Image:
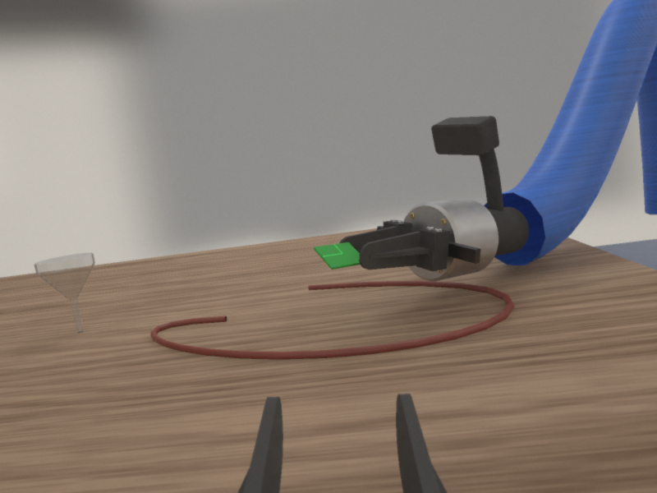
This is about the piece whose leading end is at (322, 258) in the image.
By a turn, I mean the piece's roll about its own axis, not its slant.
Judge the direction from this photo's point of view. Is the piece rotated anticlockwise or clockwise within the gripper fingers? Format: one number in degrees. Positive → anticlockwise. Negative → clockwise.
-25
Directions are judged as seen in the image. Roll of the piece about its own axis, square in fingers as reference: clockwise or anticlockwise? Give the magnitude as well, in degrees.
25° clockwise
